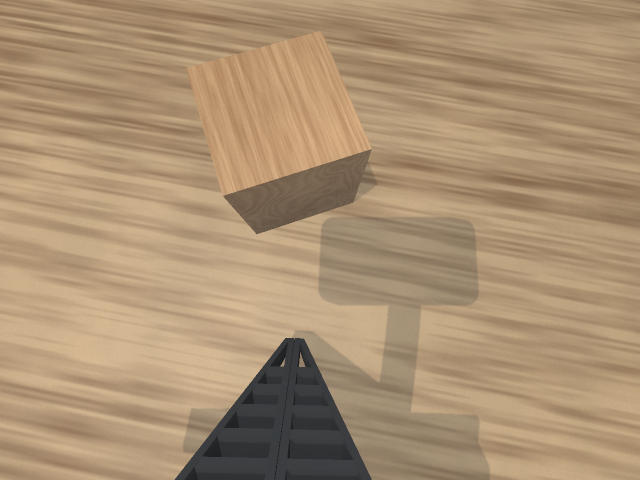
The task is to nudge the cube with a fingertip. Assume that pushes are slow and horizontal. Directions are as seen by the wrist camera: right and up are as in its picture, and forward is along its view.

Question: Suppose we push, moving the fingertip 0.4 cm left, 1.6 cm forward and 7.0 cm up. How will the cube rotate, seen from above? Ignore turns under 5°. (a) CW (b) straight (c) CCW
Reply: b
